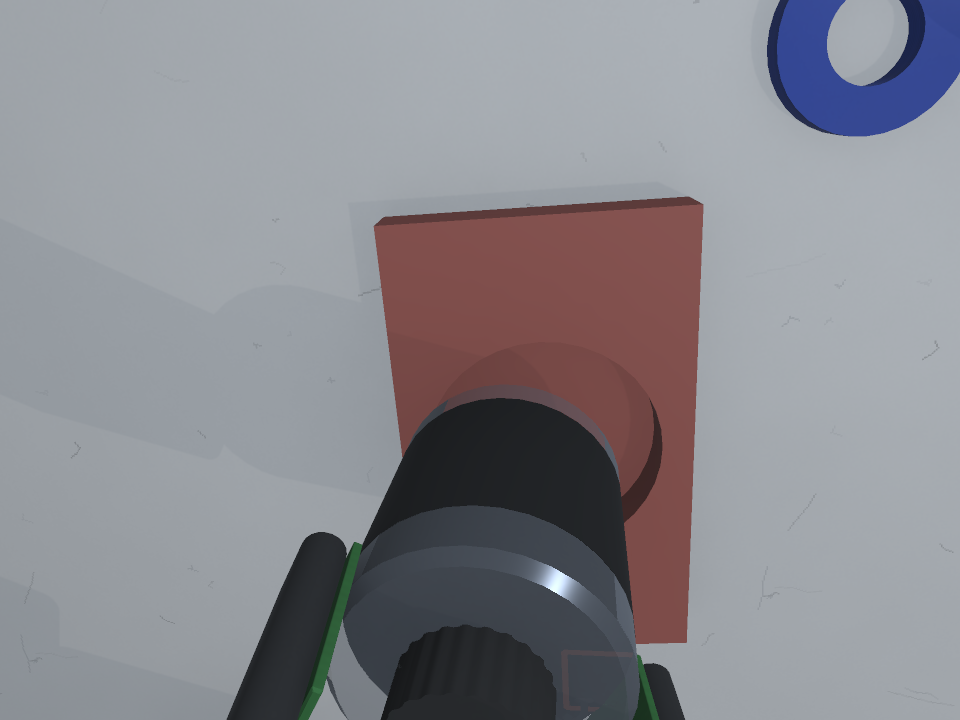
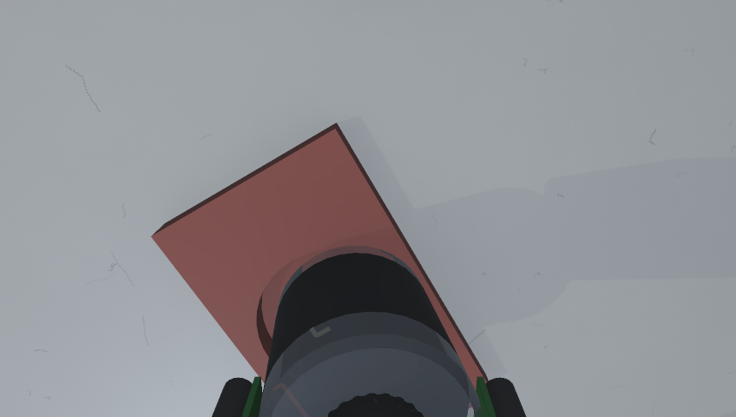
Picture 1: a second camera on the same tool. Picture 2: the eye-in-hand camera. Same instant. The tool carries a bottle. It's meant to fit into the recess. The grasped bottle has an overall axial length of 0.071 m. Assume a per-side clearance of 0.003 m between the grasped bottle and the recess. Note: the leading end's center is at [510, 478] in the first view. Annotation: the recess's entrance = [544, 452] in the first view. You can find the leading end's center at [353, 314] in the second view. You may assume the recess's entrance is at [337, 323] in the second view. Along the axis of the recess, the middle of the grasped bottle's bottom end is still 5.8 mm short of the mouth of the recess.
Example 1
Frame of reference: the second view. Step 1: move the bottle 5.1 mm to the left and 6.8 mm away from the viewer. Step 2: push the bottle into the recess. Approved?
No. Tilt the bottle's tail end 4° to the left and 4° away from the viewer, pivoting on its leading end. Then make that move, and push it straight in.
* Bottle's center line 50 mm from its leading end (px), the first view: [482, 641]
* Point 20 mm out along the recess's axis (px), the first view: [548, 498]
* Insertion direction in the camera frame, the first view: [0.04, -0.35, 0.94]
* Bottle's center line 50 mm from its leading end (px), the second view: [368, 414]
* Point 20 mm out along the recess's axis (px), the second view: [335, 358]
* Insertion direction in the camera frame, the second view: [-0.03, -0.31, 0.95]
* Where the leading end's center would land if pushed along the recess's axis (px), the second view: [353, 305]
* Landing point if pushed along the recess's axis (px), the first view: [510, 465]
